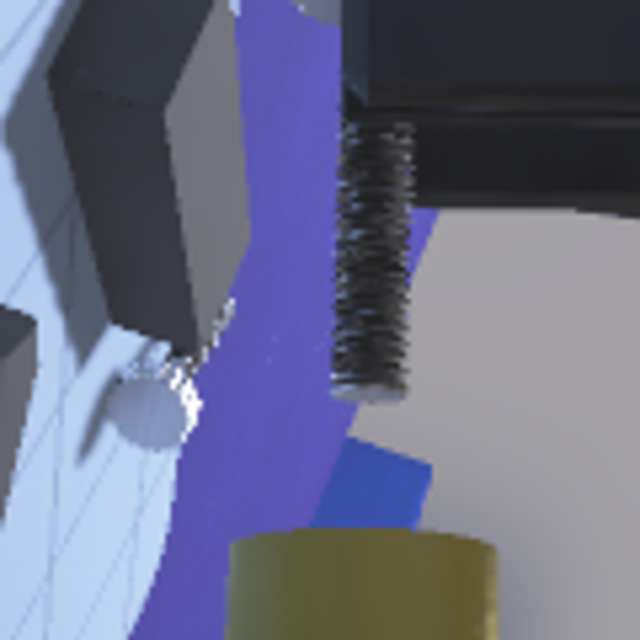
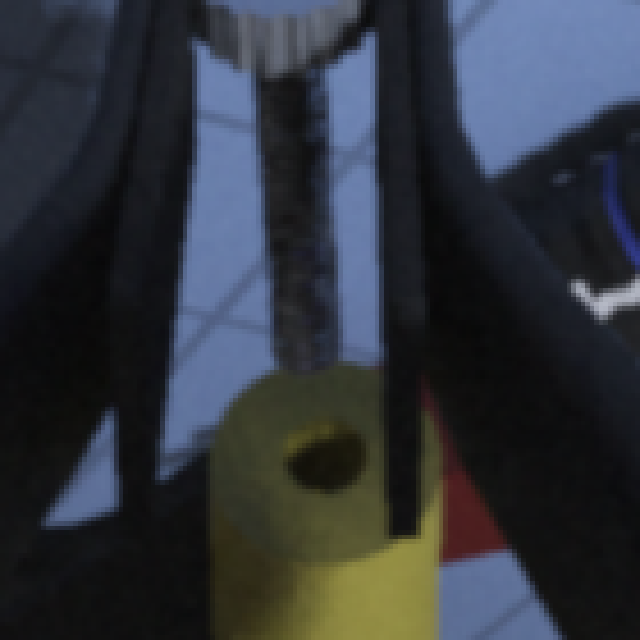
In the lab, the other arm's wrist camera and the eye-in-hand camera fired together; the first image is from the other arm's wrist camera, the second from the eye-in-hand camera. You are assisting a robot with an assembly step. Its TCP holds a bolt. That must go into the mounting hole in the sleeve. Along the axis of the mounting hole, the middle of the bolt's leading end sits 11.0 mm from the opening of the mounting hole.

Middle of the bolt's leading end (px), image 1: [368, 396]
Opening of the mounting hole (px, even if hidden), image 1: [364, 551]
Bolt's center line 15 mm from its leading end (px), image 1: [374, 201]
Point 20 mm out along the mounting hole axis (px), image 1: [371, 285]
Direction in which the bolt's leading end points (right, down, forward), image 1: [-0.02, 0.93, -0.35]
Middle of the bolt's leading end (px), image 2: [306, 348]
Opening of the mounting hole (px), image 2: [325, 454]
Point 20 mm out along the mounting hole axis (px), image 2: [325, 257]
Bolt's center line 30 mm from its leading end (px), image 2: [287, 34]
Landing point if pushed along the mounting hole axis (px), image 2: [307, 455]
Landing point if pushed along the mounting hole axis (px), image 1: [365, 548]
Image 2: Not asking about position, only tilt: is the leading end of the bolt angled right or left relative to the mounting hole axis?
Right
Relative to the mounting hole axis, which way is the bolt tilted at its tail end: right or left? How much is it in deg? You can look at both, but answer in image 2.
Left, 3°
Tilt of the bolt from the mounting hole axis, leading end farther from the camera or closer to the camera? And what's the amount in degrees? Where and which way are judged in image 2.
0°
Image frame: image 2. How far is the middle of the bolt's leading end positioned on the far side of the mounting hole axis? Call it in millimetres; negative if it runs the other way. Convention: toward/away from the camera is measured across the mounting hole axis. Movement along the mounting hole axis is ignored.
0.0
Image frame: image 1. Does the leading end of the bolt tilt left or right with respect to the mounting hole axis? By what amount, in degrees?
0°
